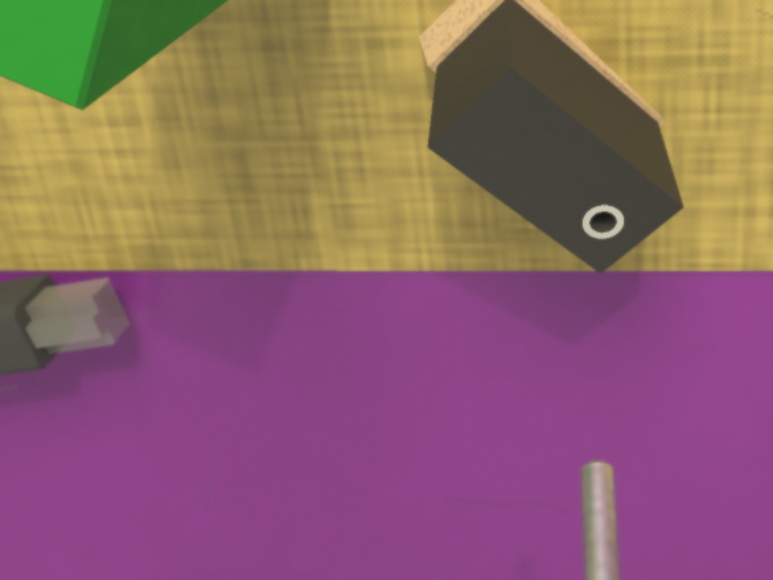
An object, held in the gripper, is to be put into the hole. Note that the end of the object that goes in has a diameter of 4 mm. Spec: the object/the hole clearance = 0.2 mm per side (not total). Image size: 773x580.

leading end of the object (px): (597, 466)
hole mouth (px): (603, 222)
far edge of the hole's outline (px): (604, 232)
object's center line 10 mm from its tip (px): (601, 557)
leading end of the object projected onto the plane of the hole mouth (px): (568, 222)
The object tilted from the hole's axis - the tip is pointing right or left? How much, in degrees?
right, 4°
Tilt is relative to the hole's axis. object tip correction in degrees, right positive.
-4
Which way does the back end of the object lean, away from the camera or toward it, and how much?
Away from the camera, 10 degrees.
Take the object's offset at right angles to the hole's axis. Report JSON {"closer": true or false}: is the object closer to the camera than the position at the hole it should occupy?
{"closer": true}
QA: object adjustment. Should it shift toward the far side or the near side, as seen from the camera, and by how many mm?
Far side, 0.8 mm
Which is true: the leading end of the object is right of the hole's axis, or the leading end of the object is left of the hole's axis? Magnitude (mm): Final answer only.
left, 5.5 mm
